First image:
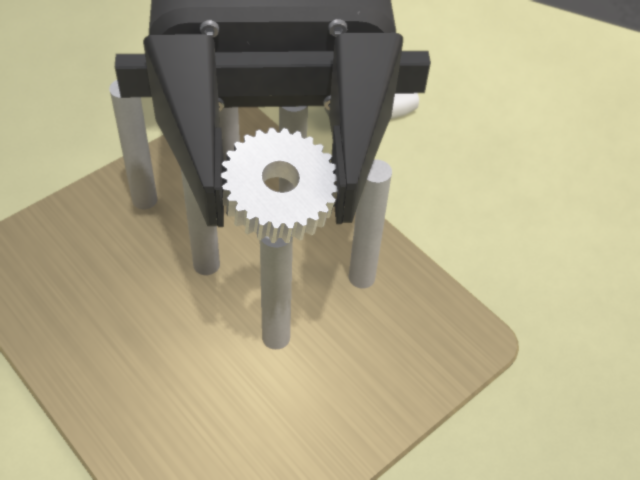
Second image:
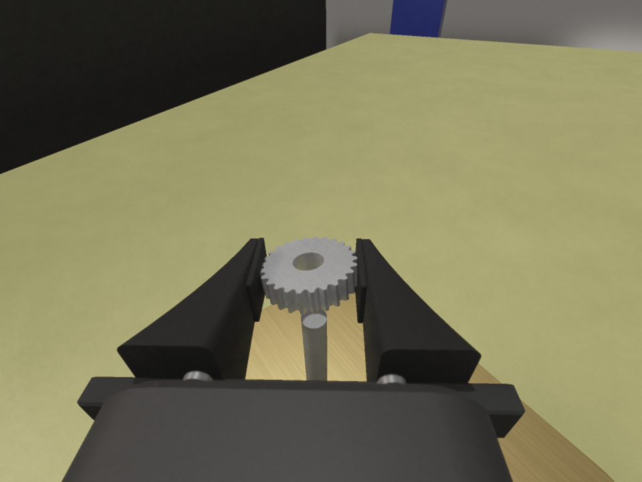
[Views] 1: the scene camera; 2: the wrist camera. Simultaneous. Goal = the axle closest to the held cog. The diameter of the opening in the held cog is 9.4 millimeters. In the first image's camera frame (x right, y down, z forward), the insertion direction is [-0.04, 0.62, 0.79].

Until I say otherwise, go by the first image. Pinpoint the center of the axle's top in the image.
(276, 234)
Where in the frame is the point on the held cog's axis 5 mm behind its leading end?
(279, 182)
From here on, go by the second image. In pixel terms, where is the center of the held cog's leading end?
(311, 281)
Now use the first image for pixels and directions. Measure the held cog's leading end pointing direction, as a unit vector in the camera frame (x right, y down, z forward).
[-0.13, 0.48, 0.87]
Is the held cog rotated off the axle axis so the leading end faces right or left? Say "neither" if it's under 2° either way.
Left
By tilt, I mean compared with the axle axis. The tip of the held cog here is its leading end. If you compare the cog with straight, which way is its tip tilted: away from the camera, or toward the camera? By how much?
Away from the camera, 9 degrees
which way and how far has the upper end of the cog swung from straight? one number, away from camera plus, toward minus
-9°
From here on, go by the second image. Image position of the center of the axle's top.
(313, 317)
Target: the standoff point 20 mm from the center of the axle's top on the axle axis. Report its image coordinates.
(312, 276)
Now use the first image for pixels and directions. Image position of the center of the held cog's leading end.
(277, 192)
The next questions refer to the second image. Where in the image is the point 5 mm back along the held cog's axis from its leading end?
(309, 267)
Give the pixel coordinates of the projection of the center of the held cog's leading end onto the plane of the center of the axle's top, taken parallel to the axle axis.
(312, 315)
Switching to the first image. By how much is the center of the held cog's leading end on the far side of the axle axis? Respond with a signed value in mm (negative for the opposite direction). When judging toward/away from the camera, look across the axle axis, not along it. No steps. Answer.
-1
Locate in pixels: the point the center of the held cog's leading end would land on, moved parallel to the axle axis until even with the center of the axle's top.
(277, 235)
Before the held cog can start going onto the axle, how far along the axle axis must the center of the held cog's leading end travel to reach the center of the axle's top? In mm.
17 mm
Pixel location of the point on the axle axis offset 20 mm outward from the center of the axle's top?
(276, 184)
